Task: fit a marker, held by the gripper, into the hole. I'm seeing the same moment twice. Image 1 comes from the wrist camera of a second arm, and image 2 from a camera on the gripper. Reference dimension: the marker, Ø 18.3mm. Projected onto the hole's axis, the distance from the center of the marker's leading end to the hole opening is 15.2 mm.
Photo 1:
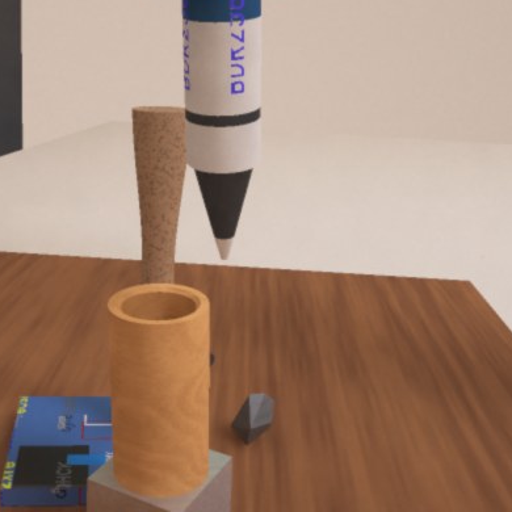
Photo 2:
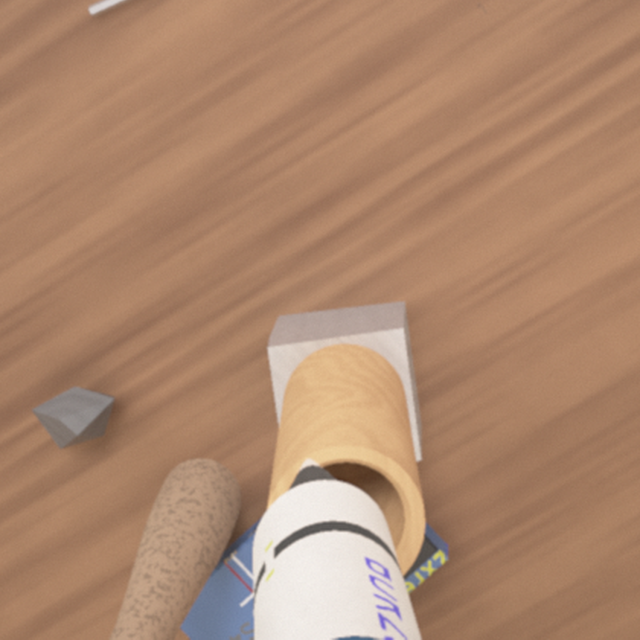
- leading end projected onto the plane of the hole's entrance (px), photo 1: [223, 312]
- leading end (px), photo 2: [309, 464]
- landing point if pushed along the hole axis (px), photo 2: [312, 424]
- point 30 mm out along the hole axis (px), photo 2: [346, 629]

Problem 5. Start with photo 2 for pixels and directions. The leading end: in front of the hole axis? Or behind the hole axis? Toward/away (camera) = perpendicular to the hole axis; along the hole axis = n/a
in front

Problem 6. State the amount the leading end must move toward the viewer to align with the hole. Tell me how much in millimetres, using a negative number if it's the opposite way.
-18
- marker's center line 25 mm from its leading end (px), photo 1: [223, 168]

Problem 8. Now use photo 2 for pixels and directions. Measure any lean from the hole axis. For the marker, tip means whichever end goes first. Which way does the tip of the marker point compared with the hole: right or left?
Left

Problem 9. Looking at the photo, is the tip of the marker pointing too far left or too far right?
It's pointing too far left.
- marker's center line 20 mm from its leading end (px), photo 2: [318, 523]
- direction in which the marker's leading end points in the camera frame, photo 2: [-0.12, -0.01, 0.99]

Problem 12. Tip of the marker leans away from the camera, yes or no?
Yes
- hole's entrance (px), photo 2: [345, 523]
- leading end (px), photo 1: [224, 258]

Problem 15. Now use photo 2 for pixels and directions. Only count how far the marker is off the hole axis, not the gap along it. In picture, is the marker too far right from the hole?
No

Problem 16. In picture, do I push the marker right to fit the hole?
Yes
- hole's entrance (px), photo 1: [158, 302]
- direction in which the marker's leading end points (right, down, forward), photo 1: [0.04, 0.93, 0.37]

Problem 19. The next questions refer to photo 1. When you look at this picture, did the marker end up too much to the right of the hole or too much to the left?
right

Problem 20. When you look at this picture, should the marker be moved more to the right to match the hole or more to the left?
left
